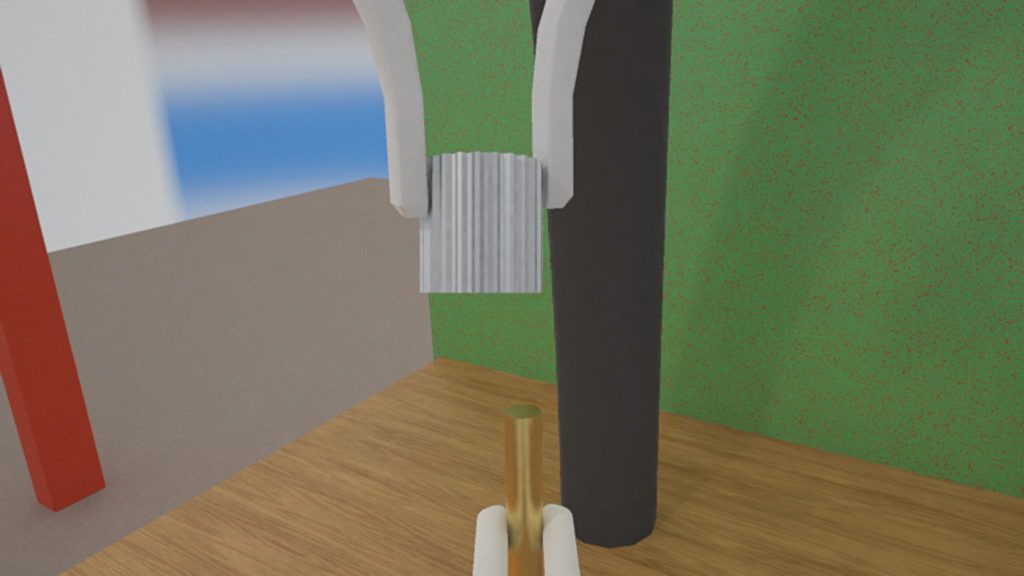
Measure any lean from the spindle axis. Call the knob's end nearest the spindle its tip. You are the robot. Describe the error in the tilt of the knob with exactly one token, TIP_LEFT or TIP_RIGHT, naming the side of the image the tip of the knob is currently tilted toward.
TIP_LEFT
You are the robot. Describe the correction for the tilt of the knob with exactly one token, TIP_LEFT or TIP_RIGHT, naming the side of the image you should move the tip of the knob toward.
TIP_RIGHT
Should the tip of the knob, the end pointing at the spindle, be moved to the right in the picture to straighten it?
Yes
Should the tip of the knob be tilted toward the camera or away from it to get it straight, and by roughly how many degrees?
Away from the camera, 13°
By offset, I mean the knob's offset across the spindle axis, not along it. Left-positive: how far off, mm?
6 mm
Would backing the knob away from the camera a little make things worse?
Yes
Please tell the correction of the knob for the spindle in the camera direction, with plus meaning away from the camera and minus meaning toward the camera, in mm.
-6 mm
